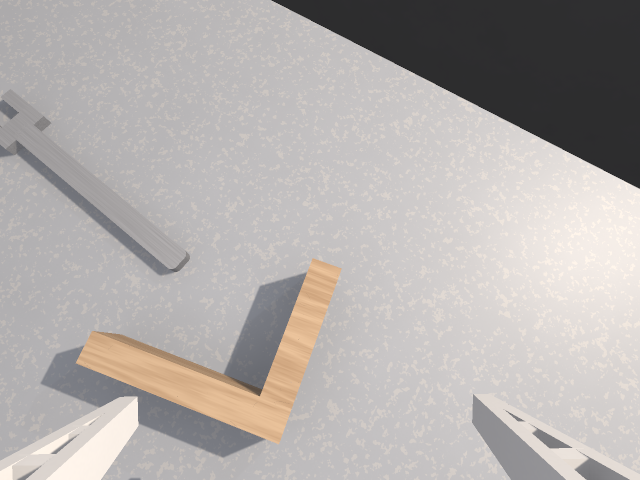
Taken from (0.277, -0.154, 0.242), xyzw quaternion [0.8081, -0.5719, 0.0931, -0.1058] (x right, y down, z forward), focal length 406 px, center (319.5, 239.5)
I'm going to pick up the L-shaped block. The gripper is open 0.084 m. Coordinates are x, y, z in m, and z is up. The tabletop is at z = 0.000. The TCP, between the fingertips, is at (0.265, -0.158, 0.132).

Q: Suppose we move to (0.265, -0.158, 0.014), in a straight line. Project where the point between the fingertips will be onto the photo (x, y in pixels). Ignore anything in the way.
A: (307, 382)

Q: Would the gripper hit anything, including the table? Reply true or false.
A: true

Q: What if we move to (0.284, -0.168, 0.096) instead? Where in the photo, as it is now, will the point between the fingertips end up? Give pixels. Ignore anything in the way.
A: (354, 349)

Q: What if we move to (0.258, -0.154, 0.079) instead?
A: (290, 406)
